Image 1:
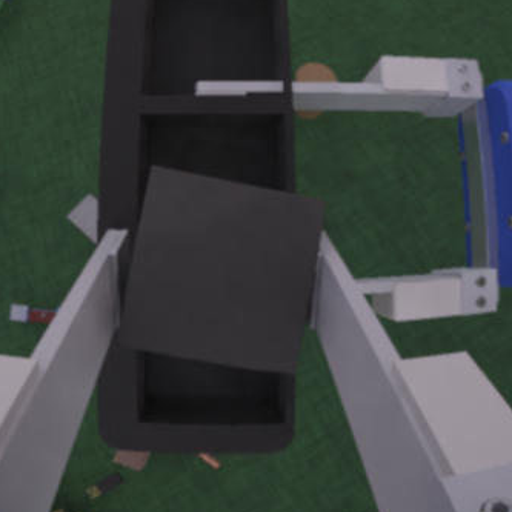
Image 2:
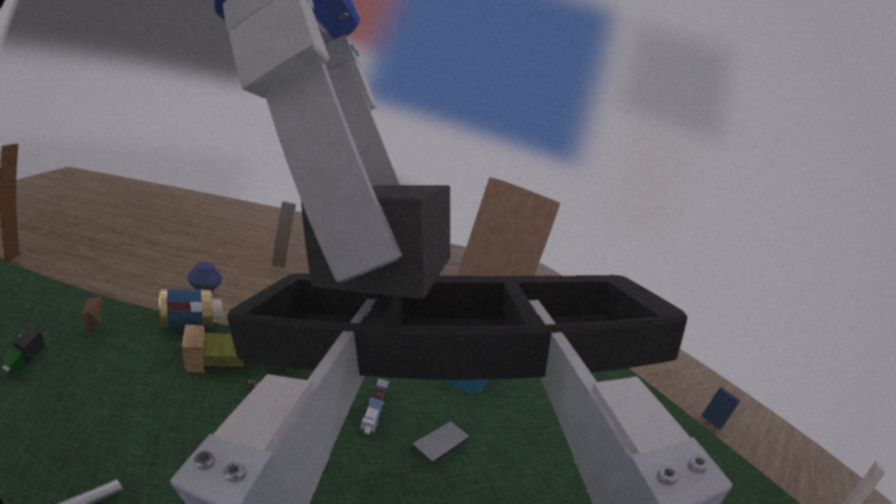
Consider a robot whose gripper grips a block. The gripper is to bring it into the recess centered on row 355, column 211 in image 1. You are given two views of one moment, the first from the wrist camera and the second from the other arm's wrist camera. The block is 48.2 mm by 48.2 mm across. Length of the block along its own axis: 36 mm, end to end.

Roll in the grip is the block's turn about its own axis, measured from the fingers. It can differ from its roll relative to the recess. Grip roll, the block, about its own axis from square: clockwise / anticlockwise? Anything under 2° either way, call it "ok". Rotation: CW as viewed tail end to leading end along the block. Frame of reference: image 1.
Clockwise
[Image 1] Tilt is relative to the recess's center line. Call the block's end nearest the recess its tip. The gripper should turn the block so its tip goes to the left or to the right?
So the tip goes to the right.
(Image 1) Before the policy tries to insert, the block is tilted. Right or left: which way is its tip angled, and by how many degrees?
Left, 6 degrees
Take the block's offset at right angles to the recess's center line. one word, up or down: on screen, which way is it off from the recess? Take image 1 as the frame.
up
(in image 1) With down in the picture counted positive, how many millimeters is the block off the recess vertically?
-32.5 mm
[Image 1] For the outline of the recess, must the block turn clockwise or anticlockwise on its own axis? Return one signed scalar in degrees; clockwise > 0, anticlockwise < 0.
-11
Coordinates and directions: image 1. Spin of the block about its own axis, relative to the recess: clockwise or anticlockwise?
Clockwise
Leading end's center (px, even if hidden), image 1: (212, 267)
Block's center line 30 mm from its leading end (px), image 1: (222, 272)
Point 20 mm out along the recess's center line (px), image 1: (211, 368)
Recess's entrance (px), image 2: (322, 296)
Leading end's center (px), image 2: (386, 272)
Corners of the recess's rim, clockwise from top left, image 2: (245, 314), (298, 279), (388, 281), (361, 323)
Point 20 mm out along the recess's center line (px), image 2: (318, 255)
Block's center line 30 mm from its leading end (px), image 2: (382, 204)
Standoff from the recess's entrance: 12.9 mm
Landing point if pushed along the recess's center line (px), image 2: (388, 299)
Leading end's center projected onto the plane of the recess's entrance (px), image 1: (212, 266)
